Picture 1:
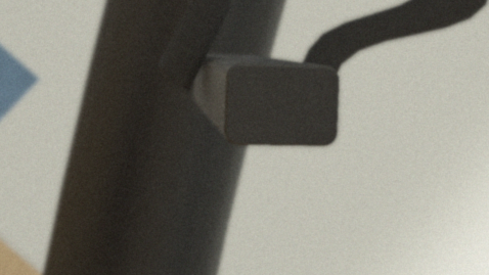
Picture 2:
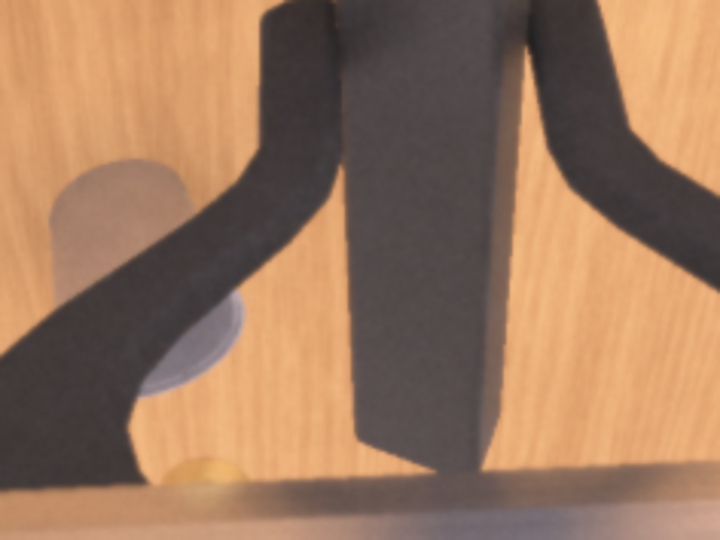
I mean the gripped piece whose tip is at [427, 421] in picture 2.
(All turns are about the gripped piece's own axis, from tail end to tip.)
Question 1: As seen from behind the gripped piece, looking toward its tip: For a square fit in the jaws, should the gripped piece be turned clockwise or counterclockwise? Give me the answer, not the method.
counterclockwise
